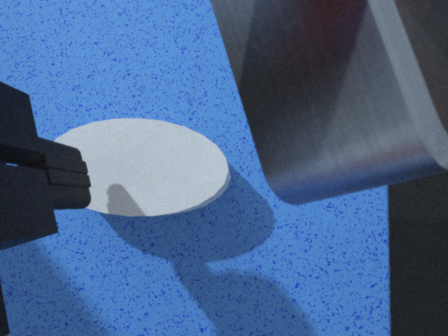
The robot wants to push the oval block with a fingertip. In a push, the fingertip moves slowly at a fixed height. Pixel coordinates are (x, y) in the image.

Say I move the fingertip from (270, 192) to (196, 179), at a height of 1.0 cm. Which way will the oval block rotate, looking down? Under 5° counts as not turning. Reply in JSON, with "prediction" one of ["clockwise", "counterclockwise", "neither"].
{"prediction": "neither"}
